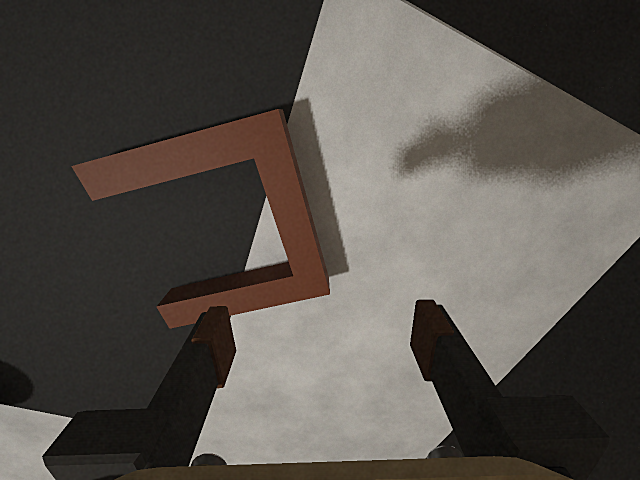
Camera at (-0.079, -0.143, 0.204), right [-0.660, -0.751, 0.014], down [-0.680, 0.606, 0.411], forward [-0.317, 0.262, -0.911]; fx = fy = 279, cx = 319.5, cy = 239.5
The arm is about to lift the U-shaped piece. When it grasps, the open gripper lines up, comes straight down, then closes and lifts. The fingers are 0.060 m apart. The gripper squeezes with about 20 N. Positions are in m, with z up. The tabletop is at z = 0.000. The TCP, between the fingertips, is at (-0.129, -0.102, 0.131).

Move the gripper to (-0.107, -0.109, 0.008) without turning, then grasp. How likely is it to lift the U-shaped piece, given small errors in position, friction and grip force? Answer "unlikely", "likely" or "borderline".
borderline
